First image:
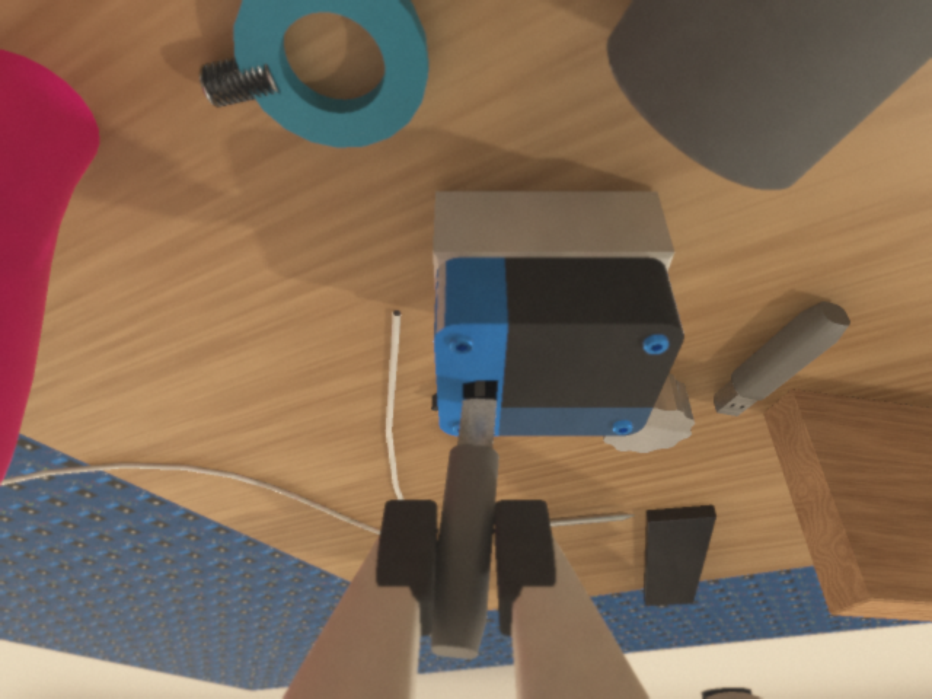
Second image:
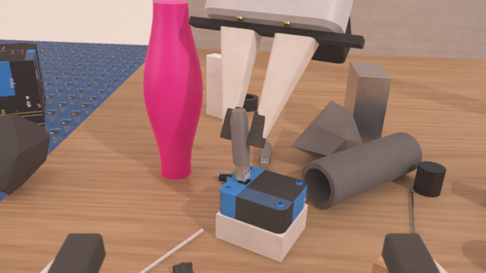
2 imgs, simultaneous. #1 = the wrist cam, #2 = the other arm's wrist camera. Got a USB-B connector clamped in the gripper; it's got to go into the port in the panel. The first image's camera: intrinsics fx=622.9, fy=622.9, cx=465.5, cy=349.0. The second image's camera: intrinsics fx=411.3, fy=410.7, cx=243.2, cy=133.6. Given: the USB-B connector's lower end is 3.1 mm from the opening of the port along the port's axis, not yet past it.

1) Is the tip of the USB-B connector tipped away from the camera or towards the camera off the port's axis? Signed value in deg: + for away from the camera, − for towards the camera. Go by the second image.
-2.8
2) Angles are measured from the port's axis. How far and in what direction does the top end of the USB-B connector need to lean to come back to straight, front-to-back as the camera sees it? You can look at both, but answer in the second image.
2.8° toward the camera
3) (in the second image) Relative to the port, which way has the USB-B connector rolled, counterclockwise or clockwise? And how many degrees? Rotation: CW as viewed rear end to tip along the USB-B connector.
0.0°
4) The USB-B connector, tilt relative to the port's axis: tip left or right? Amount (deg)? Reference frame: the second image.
right, 5.1°
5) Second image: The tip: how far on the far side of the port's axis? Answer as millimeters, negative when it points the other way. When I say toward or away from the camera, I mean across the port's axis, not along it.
-1.6
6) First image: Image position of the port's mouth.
(480, 391)
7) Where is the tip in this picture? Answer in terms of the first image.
(479, 407)
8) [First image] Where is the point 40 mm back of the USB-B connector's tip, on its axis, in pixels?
(459, 596)
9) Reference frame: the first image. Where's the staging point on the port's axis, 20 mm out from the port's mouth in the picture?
(481, 475)
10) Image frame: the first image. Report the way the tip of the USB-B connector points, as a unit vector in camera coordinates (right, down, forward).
[0.10, -0.79, 0.60]
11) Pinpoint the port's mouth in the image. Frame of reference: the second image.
(244, 181)
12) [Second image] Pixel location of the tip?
(242, 178)
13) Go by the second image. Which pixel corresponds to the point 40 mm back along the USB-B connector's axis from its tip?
(239, 123)
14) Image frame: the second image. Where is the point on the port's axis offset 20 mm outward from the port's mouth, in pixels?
(245, 155)
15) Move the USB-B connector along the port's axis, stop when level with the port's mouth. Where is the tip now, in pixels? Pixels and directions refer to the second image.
(242, 182)
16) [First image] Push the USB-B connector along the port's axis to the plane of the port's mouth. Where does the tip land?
(479, 395)
